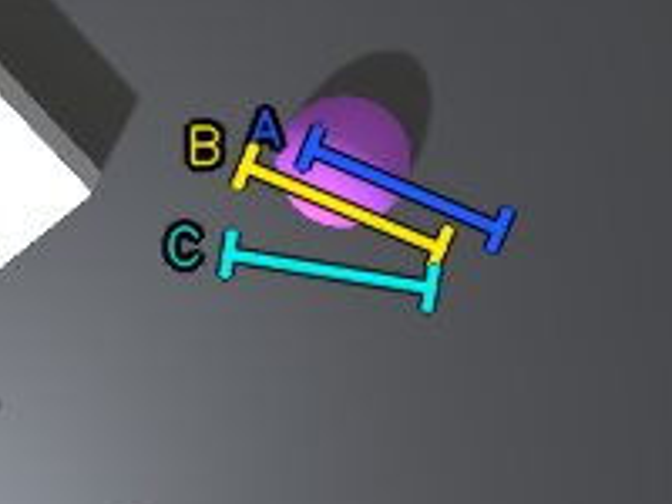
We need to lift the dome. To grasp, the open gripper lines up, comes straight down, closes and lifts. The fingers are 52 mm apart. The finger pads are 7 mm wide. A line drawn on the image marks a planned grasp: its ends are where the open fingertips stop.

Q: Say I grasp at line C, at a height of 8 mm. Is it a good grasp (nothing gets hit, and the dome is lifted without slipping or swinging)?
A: No
